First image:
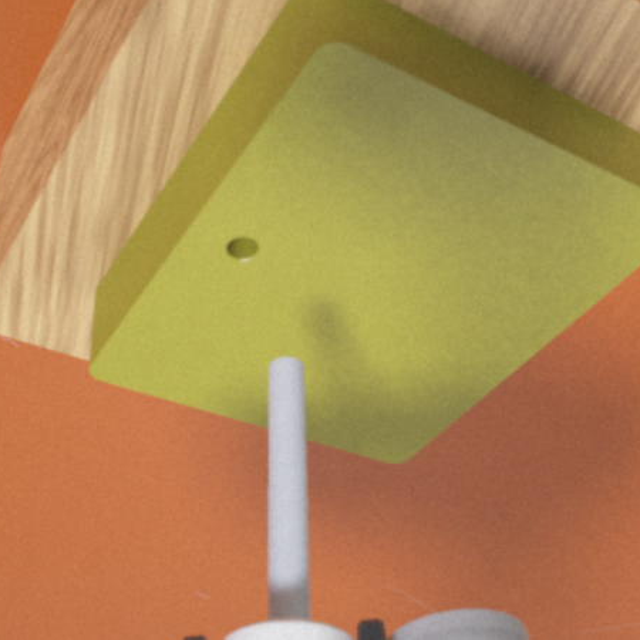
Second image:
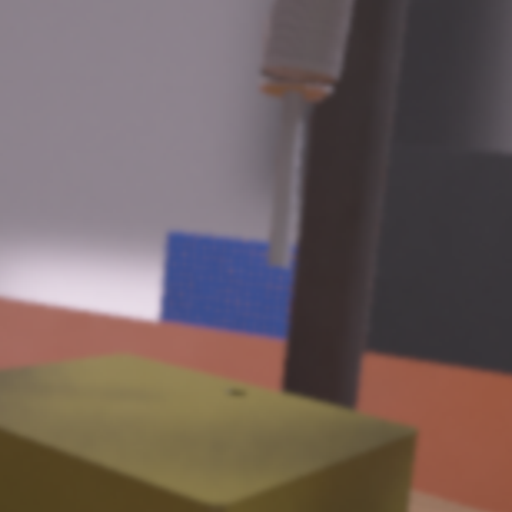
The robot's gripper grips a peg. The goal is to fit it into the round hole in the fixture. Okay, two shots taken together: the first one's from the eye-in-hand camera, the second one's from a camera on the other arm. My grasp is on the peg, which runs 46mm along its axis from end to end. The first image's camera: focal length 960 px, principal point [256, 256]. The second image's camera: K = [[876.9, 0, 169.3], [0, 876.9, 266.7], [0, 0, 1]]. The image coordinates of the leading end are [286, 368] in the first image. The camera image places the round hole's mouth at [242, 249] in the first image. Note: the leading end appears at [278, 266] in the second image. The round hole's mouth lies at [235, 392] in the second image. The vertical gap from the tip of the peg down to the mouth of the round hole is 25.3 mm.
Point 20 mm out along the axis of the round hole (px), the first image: [250, 363]
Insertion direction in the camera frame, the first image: [-0.06, -0.71, 0.70]
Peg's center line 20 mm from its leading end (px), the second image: [287, 158]
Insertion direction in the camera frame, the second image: [-0.10, 0.99, 0.09]
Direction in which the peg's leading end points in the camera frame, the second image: [-0.09, 1.00, 0.01]
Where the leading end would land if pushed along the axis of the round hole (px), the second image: [263, 400]
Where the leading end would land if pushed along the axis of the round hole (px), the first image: [271, 218]
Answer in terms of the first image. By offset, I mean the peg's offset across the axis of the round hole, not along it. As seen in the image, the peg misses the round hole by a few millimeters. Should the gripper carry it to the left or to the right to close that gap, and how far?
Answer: To the left, 4.3 mm
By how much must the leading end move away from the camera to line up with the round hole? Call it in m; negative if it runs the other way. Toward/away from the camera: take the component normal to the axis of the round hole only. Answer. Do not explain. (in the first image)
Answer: 0.0054
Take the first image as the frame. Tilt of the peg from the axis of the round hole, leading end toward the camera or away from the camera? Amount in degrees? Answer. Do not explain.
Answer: 1° toward
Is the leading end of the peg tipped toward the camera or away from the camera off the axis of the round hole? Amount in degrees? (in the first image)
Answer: 1° toward
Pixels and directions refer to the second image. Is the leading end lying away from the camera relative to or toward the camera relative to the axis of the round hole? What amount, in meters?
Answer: 0.0042 m toward
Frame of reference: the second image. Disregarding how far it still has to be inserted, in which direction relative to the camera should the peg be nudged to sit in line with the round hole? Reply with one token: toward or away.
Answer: away
